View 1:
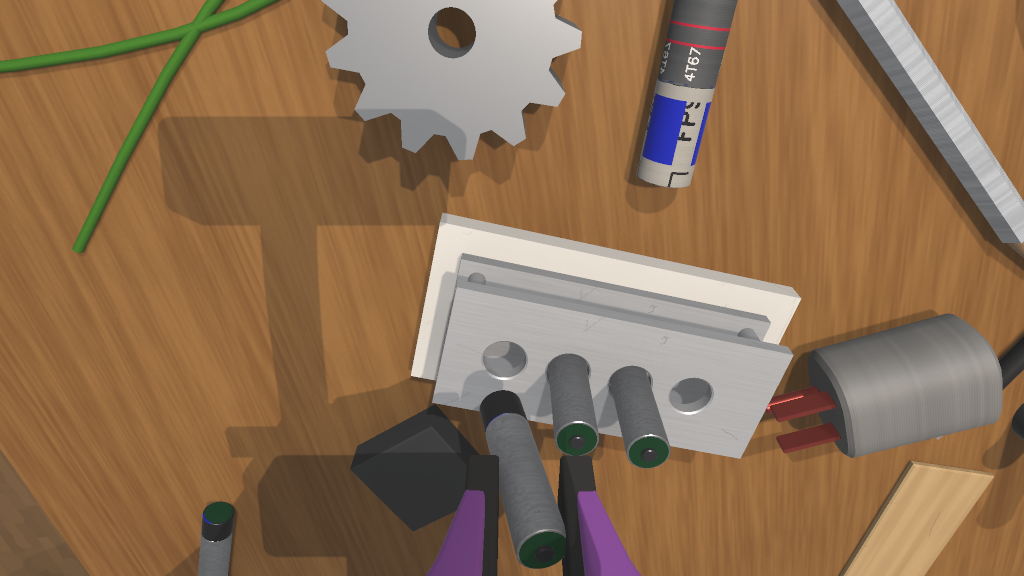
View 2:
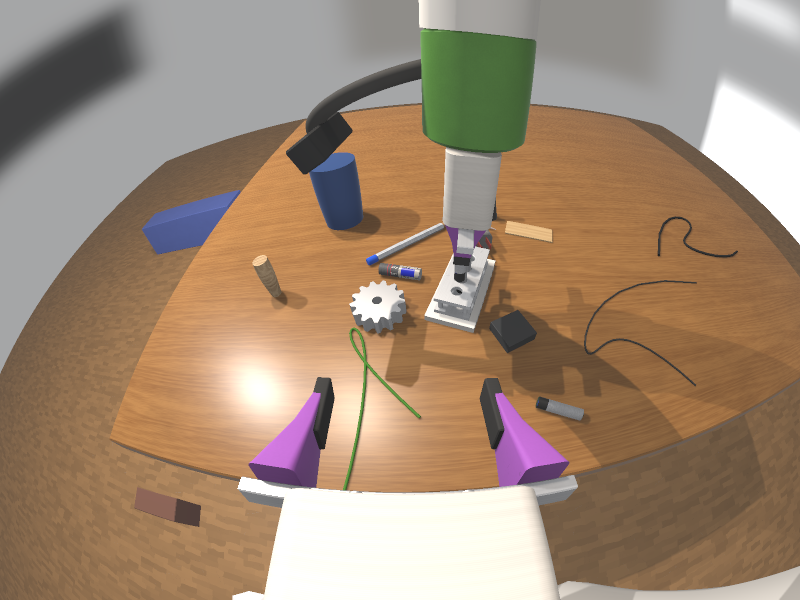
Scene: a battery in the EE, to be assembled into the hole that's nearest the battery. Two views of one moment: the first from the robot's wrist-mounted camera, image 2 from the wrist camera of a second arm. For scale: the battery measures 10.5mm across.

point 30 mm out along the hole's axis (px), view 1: (503, 434)
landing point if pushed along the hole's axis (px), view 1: (501, 366)
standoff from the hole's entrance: 17.4 mm
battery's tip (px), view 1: (500, 406)
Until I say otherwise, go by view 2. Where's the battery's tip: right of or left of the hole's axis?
right
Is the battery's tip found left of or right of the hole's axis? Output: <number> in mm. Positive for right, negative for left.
+1.8
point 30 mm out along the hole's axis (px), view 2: (458, 268)
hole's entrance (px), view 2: (456, 290)
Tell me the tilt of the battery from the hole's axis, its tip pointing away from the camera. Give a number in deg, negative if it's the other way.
-12
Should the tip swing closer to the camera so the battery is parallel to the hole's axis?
no
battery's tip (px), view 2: (459, 279)
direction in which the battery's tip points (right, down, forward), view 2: [0.06, 0.80, 0.60]
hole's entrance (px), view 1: (504, 360)
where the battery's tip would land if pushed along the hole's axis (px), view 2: (458, 291)
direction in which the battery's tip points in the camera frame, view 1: [-0.20, -0.46, 0.87]
